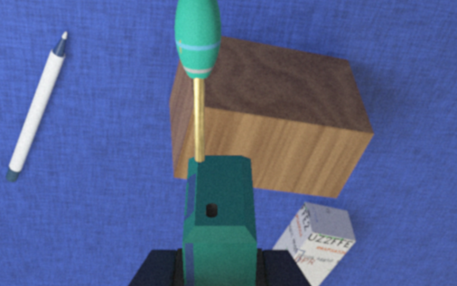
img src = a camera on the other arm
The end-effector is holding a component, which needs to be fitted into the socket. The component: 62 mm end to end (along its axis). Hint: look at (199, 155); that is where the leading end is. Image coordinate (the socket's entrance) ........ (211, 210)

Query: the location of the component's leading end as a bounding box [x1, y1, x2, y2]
[194, 149, 204, 162]
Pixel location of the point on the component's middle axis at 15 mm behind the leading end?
(198, 69)
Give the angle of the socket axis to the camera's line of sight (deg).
54.2°
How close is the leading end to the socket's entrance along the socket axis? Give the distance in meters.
0.0149 m
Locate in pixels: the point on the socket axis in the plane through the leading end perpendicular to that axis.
(210, 140)
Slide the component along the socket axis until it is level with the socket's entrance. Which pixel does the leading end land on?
(201, 226)
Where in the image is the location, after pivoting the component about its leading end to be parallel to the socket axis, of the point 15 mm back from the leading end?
(197, 69)
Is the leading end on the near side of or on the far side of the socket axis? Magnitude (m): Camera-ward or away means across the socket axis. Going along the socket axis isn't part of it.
near side, 0.0050 m
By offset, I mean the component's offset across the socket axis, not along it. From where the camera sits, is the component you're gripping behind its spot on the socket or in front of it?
In front
